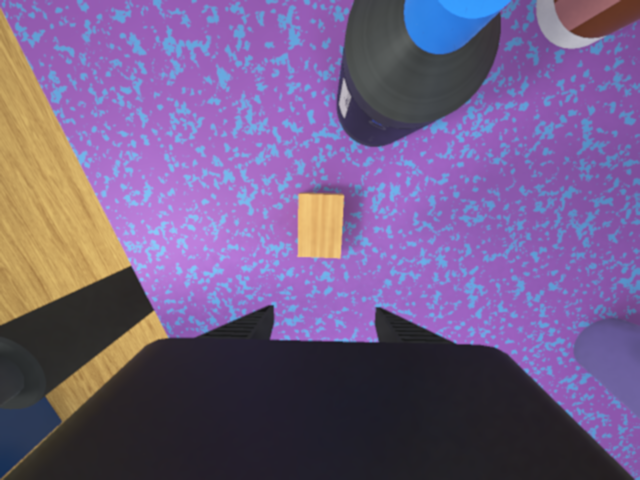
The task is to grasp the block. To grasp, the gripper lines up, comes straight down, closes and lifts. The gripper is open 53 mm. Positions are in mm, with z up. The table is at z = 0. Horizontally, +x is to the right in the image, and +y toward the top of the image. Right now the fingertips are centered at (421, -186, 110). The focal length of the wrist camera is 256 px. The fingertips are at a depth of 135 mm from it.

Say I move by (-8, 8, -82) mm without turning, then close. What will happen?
The fingers miss it, and close on air.

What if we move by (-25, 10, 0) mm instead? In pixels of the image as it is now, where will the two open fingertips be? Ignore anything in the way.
(225, 296) and (327, 298)

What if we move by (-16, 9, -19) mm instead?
(253, 282) and (342, 284)
